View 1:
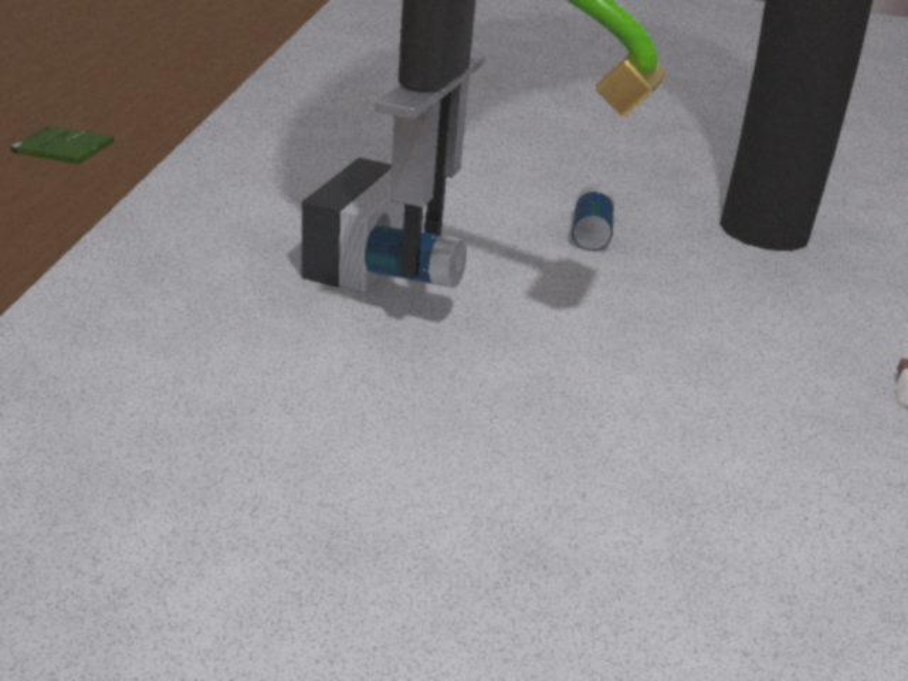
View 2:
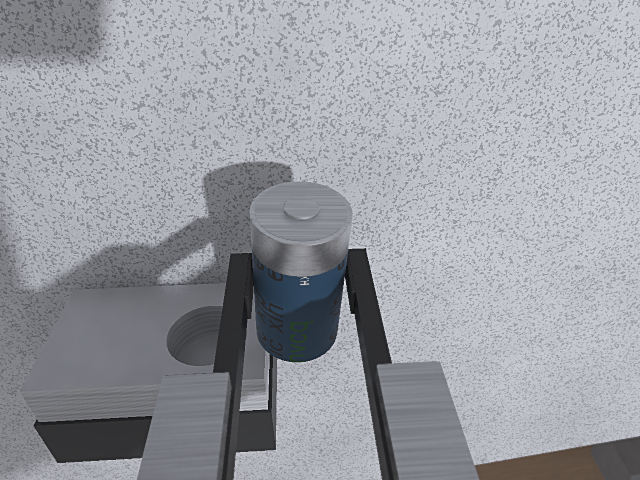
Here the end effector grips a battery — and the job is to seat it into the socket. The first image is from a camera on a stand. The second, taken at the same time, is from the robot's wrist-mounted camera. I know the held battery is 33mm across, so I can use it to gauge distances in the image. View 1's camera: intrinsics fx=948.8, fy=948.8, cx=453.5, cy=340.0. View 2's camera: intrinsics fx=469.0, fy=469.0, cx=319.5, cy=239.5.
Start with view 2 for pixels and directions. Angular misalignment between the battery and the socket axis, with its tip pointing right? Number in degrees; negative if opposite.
-2

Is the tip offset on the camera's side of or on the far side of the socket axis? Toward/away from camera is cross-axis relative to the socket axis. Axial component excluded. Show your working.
View 2: tip at [297, 328], socket at [207, 333]
View 1: tip at [375, 249], socket at [380, 236]
Let g be the gap along the axis, d the offset away from view 2's camera, and s the offset to the right in view 2
s ≈ 37.1 mm
In view 2 it looks -6.7 mm out along the axis: 0.69 g + 0.72 d - 0.09 s = -6.7
In view 1 it looks 9.1 mm across the axis (down is positive): 0.8 d + 0.6 s = 9.1
Solving: g = 12.3 mm, d = -16.5 mm
=> camera's side

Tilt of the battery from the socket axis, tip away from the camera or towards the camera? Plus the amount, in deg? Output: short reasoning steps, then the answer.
If it were straight, the battery would be seen about 43° from end-on
It's seen about 38° from end-on
Its tail end leans 43 - 38 = 5° towards the camera, so its tip points away from the camera
=> away, 5°
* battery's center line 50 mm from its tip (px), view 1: [442, 260]
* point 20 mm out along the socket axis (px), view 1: [406, 242]
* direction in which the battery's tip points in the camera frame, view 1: [-0.92, -0.19, 0.33]
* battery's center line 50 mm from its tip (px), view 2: [300, 235]
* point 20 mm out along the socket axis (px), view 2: [200, 300]
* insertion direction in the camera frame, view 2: [0.00, 0.80, 0.60]
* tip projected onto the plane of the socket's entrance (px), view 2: [298, 347]
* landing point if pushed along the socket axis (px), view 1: [358, 245]
